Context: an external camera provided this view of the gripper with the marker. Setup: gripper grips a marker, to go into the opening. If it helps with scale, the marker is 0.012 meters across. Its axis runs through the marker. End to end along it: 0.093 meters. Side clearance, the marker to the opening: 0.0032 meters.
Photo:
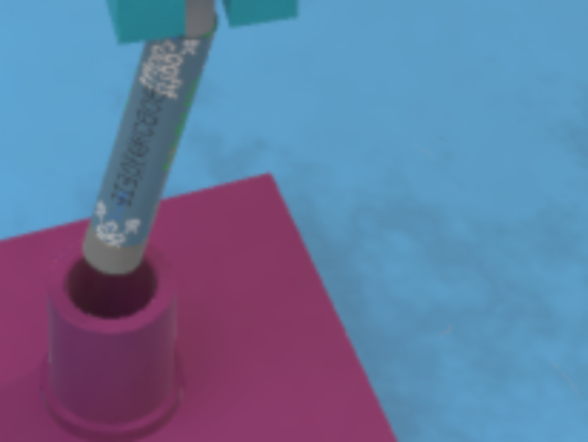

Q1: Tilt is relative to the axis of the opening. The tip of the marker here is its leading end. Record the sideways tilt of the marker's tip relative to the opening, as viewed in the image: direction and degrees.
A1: Left, 12°

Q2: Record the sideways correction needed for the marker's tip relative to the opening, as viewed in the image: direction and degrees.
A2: Right, 12°

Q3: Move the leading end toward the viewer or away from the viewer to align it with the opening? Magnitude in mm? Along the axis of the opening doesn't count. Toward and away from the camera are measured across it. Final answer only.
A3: 0 mm

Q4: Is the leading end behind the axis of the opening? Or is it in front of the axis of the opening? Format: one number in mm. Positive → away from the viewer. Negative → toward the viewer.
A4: 0
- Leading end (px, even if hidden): (111, 254)
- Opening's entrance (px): (111, 282)
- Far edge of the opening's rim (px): (111, 247)
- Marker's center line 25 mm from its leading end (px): (137, 172)
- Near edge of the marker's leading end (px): (111, 273)
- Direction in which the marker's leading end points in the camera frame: [-0.08, 0.60, 0.80]
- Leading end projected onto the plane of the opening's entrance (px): (111, 282)
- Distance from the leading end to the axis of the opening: 0 mm
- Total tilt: 12°
